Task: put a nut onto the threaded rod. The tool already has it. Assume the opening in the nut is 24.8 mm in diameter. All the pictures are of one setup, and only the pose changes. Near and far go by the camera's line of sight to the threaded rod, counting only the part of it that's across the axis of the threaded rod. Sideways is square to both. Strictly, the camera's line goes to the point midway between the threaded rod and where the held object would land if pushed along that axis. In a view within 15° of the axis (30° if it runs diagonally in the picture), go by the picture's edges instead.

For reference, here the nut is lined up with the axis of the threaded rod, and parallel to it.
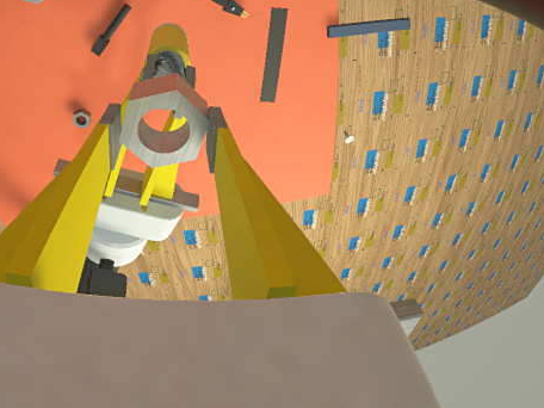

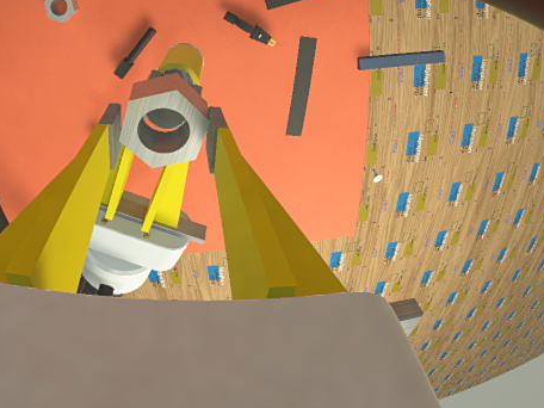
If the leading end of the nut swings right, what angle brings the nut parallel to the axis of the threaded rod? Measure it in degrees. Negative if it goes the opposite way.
+8
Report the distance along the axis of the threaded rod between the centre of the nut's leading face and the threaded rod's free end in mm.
5.8 mm

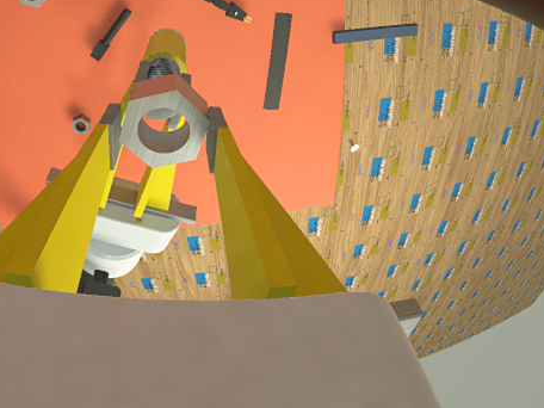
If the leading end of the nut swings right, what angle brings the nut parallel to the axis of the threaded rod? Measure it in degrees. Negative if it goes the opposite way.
+1
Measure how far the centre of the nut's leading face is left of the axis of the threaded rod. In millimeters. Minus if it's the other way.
-3.9
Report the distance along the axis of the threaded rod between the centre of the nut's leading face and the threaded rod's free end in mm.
9.3 mm

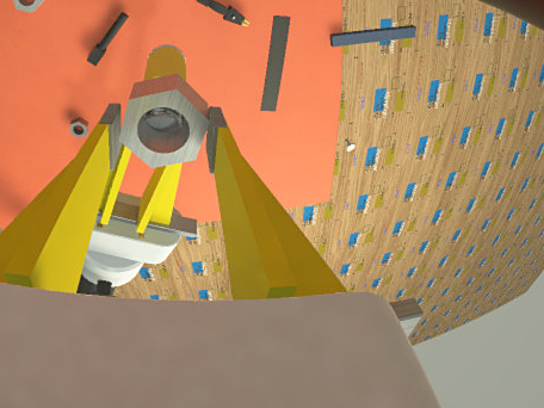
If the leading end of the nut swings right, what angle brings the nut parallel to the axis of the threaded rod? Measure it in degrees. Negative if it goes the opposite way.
-1
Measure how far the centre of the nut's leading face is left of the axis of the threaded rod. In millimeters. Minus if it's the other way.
-1.3
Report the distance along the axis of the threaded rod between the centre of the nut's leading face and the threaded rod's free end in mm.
1.3 mm

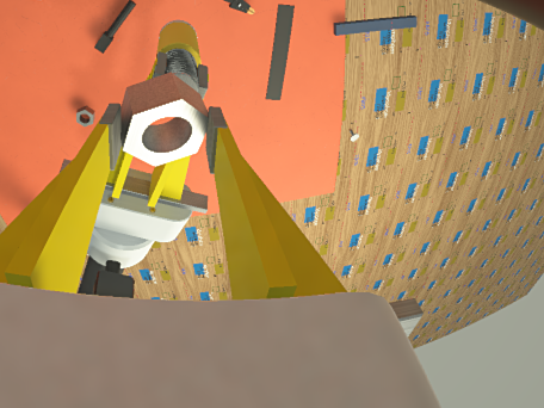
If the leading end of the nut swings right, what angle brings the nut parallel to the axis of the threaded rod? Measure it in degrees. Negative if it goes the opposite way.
+15
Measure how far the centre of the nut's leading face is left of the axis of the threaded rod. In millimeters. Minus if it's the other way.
+10.2
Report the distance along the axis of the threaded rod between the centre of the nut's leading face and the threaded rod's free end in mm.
17.0 mm

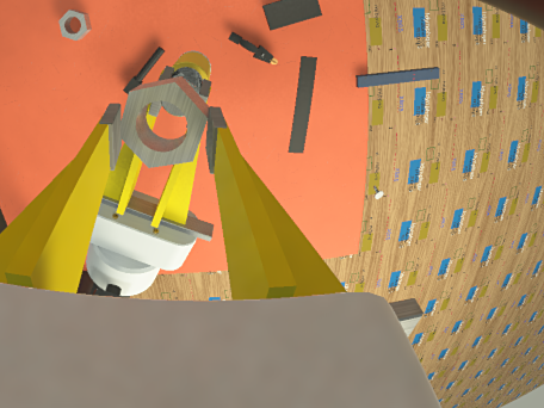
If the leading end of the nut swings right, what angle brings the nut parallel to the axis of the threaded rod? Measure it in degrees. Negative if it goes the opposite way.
-3
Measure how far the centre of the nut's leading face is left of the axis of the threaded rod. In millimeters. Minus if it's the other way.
+0.8
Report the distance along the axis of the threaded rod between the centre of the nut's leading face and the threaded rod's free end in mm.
26.6 mm

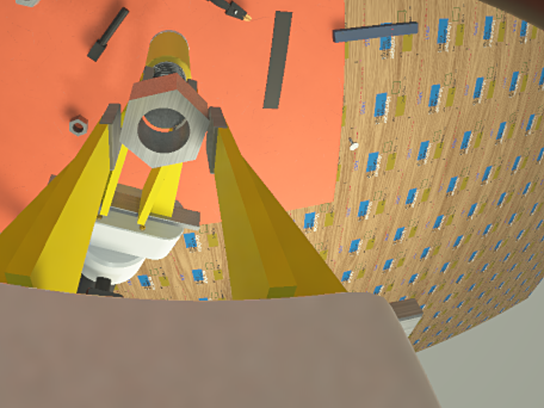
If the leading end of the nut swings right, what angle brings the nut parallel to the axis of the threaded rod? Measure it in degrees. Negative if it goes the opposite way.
0
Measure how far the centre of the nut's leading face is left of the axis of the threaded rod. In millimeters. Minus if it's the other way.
0.0
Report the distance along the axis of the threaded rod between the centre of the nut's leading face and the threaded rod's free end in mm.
0.4 mm

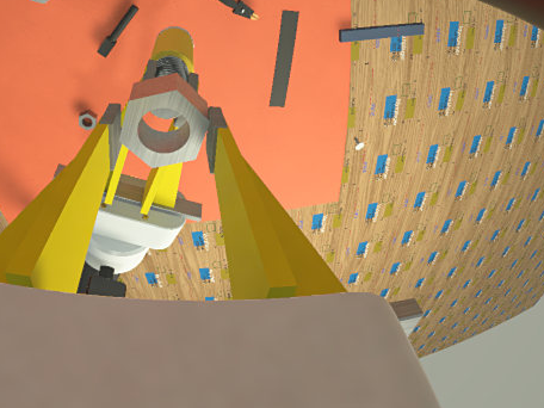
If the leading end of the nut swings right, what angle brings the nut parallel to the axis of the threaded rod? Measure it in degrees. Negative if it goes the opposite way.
+2
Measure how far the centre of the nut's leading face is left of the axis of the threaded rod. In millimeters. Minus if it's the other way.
0.0
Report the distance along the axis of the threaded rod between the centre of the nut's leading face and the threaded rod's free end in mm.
11.3 mm
